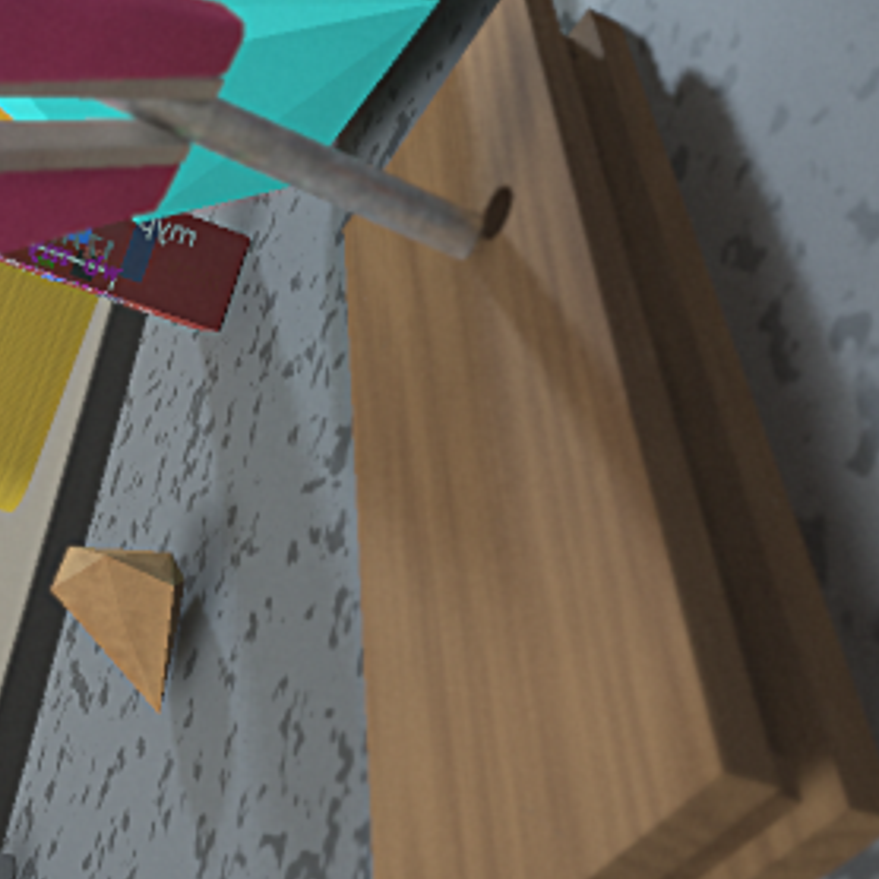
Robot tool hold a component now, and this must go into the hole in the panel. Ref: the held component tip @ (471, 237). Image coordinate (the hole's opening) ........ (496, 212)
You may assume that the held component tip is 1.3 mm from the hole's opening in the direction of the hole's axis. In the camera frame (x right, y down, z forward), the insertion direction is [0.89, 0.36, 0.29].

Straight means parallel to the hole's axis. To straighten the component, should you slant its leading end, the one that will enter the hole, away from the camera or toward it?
away

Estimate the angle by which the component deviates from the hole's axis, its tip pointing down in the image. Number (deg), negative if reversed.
2

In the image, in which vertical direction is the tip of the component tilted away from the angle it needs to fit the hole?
Down
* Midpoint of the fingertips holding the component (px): (191, 109)
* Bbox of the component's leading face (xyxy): [459, 214, 484, 260]
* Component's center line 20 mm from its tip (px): (294, 159)
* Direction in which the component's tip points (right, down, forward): [0.89, 0.40, 0.20]
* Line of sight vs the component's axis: 71 deg
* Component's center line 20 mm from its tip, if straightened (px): (295, 168)
